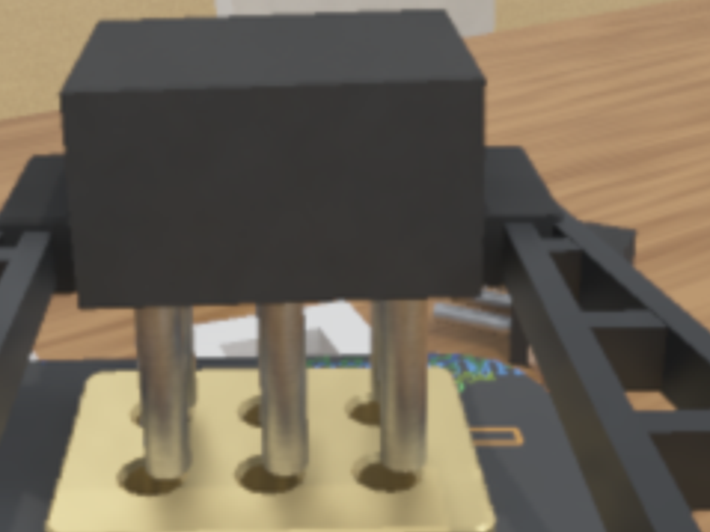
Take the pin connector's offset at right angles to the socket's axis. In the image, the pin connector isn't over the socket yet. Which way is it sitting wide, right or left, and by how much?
Right, 2 mm
